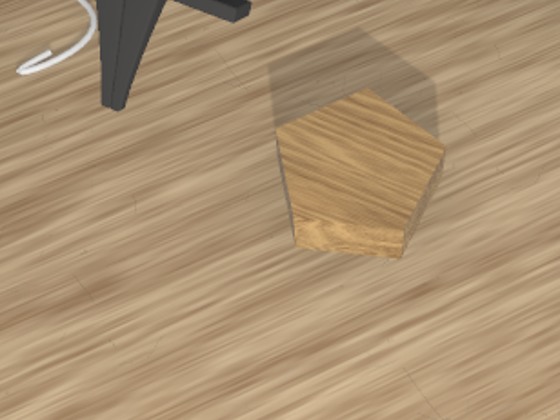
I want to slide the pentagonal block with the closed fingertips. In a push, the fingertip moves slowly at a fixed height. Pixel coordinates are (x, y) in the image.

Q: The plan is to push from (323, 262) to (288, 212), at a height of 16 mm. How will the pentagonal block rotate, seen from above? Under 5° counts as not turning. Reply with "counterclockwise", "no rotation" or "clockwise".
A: clockwise
